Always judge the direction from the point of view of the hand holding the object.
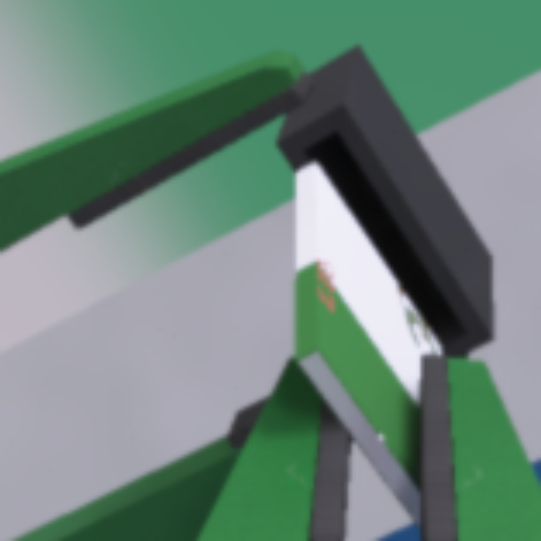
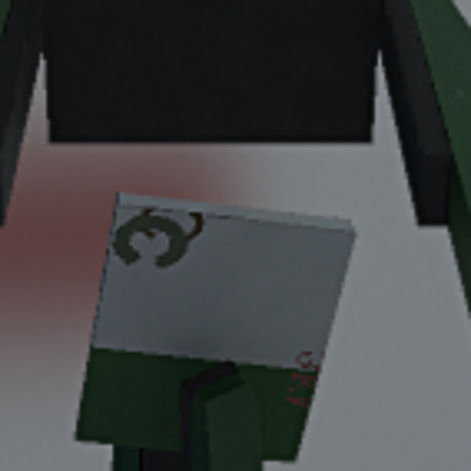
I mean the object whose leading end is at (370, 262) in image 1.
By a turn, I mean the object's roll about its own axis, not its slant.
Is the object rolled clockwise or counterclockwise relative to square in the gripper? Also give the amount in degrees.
counterclockwise, 31°
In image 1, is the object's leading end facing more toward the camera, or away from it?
away
